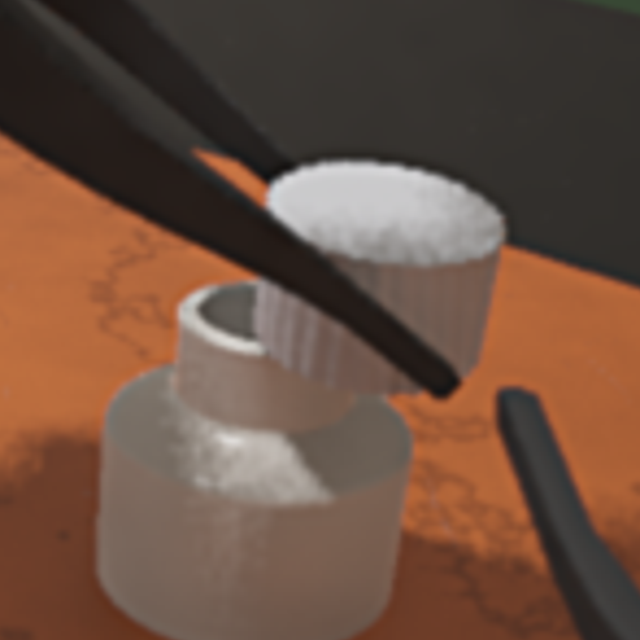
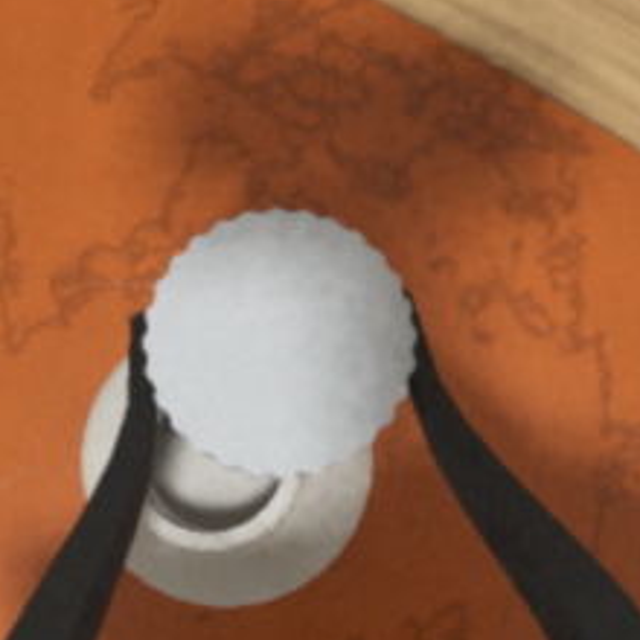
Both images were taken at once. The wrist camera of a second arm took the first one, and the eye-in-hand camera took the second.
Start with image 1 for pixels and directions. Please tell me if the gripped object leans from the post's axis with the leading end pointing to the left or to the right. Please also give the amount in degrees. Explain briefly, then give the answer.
Leading end at [368, 335]
10 mm back along its center line: [378, 269]
If it were straight, that would be at [376, 266]
The difference has a component of 1.6 px to the right
At about 7.49 px/mm, that's 1.6 / 7.49 = 0.2 mm
Its back end leans asin(0.2 / 10) = 1° that way, so its leading end points to the left
=> left, 1°

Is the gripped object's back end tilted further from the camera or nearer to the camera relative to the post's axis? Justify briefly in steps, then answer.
Leading end at [368, 335]
10 mm back along its center line: [378, 269]
If it were straight, that would be at [376, 266]
The difference has a component of 2.5 px nearer to the camera
At about 2.67 px/mm, that's 2.5 / 2.67 = 0.9 mm
Its back end leans asin(0.9 / 10) = 5° that way, so its leading end points further from the camera
=> nearer

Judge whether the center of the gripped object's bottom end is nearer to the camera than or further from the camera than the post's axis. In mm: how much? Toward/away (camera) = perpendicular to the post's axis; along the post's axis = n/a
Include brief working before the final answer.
Leading end at [368, 335], post at [271, 314]
Gap along the axis ≈ 1.6 mm
Pushed straight on, it lands at [366, 346]
Its miss has a component of 20.7 px nearer to the camera
Scale that way ≈ 2.86 px/mm
Offset = 20.7 / 2.86 = 7.2 mm
=> nearer, 7.2 mm
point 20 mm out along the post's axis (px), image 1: [283, 178]
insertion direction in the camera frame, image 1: [-0.05, 0.90, 0.42]
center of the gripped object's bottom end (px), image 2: [275, 363]
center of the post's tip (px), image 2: [207, 455]
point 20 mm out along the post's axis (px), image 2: [182, 448]
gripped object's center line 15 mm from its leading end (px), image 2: [279, 344]
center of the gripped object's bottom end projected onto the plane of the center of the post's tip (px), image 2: [276, 364]
